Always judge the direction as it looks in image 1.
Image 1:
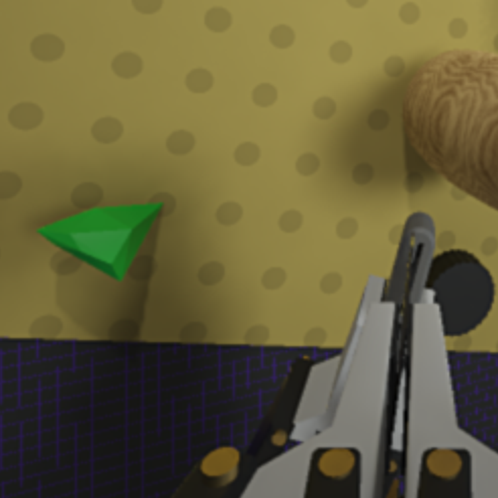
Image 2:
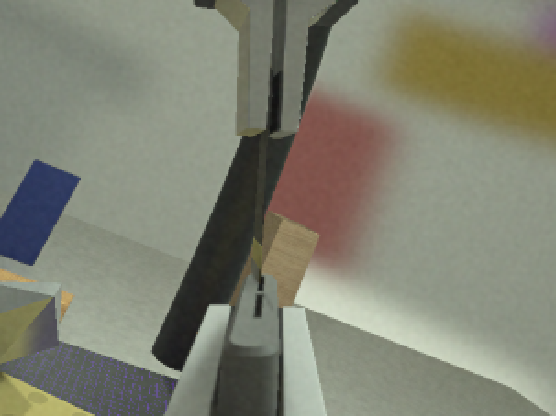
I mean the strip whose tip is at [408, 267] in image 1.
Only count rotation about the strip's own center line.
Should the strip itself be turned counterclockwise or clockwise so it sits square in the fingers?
counterclockwise

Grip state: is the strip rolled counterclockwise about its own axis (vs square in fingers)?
no
